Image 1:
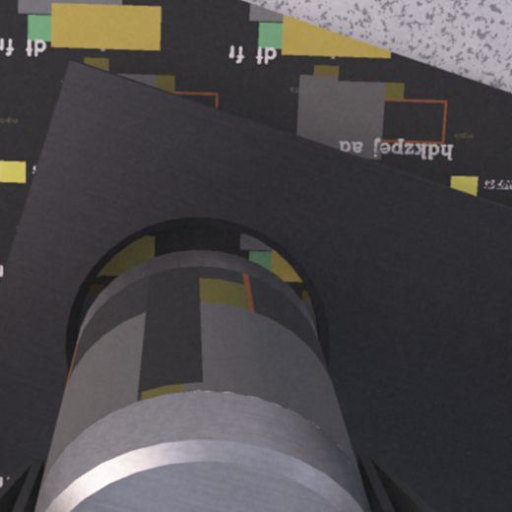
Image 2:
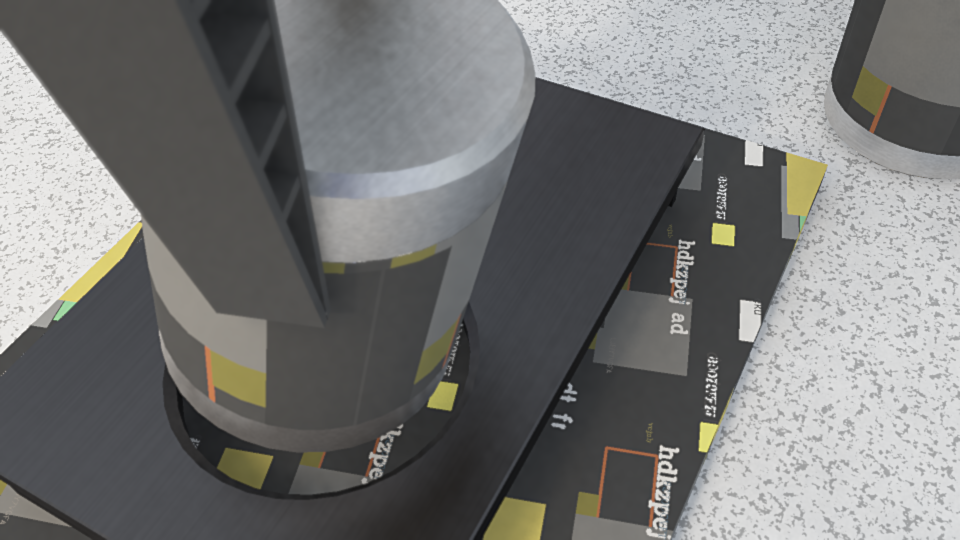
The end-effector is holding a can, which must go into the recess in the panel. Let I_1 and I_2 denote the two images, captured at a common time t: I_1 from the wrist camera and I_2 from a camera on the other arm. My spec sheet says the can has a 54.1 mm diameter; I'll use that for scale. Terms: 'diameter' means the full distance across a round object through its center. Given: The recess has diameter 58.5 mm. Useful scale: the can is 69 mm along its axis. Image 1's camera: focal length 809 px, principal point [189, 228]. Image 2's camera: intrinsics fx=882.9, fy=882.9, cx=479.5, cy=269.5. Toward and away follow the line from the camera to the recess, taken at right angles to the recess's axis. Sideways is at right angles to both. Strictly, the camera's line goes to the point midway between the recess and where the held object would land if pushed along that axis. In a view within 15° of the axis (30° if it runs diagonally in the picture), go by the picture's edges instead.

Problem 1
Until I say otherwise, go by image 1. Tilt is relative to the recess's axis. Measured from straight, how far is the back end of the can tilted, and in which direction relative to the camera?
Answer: 14°, away from the camera
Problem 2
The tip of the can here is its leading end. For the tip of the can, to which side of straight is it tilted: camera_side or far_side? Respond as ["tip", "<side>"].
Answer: ["tip", "camera_side"]
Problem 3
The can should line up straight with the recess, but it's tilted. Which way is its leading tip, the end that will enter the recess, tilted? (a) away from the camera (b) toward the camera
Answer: b
